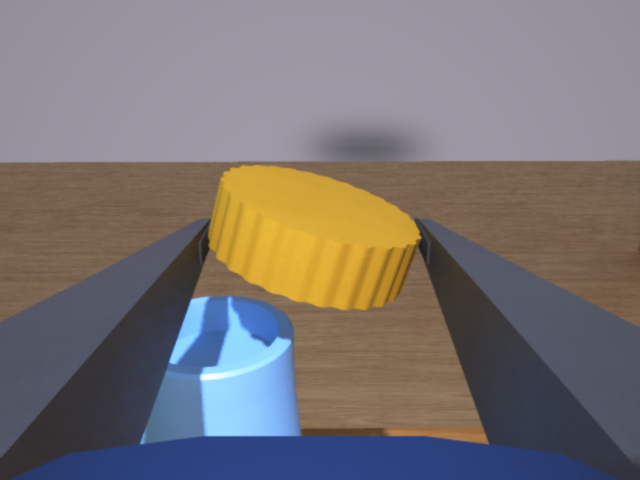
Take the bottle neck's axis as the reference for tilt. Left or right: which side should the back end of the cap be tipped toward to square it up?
Left
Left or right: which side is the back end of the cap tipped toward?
Right
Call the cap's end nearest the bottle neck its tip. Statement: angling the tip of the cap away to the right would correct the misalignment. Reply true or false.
true
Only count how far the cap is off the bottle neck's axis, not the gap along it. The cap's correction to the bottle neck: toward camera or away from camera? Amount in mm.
Away from camera, 3.0 mm.
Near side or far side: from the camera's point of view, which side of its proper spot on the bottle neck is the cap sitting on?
Near side
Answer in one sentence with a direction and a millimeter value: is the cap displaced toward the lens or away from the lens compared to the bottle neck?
It is displaced 3.0 mm toward the lens.
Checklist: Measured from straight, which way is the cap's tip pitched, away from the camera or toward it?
The tip is pitched 3° away from the camera.
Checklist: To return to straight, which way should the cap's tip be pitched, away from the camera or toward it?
The tip should be pitched 3° toward the camera.
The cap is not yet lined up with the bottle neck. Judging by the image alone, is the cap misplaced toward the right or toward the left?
Toward the right
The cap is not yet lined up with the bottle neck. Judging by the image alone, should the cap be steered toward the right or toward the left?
Toward the left
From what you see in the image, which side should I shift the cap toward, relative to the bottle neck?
The left
